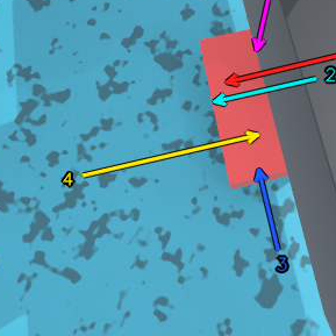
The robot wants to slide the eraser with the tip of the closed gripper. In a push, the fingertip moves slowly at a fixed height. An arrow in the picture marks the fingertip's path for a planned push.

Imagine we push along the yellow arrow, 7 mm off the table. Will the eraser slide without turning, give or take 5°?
No
